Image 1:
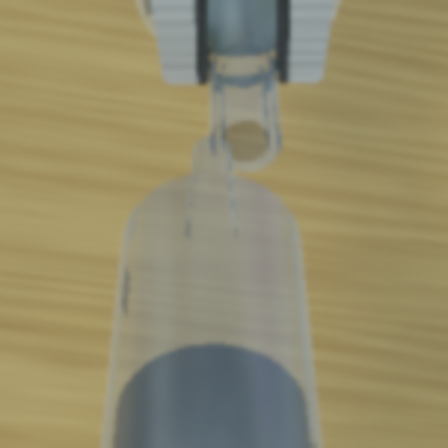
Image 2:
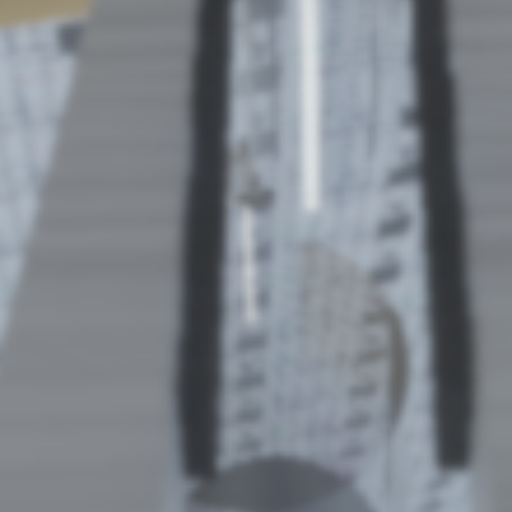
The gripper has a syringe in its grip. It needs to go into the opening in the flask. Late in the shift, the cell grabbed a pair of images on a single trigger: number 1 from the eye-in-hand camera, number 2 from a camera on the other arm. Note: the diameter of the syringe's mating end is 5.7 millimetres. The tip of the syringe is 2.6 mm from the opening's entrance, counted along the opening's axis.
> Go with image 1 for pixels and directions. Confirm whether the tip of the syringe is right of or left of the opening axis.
Left

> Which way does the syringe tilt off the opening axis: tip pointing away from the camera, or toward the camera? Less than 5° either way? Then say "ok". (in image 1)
ok
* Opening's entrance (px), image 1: (245, 141)
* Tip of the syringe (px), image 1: (211, 151)
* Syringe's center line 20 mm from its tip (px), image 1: (211, 243)
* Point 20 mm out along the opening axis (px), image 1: (250, 231)
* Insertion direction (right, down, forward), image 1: [-0.06, -0.55, 0.83]
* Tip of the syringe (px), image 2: (253, 173)
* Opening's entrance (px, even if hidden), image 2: (324, 142)
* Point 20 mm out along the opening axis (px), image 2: (326, 332)
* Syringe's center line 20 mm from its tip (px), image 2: (261, 359)
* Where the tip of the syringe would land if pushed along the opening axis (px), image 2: (251, 146)
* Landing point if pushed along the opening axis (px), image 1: (211, 140)

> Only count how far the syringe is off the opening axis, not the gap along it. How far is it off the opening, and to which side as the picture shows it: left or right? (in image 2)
4 mm to the left

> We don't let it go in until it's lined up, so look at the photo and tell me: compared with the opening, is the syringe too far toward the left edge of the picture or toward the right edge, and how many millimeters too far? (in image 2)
Toward the left edge, 4 mm
